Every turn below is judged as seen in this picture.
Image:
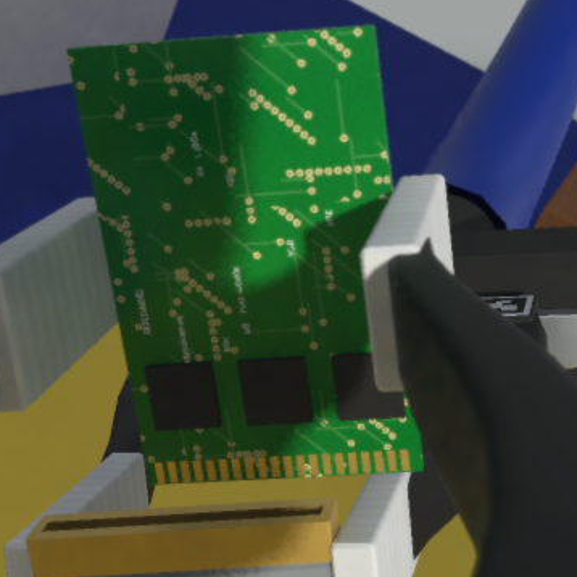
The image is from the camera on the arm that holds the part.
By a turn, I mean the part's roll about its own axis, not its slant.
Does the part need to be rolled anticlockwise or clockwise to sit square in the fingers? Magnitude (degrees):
0 degrees
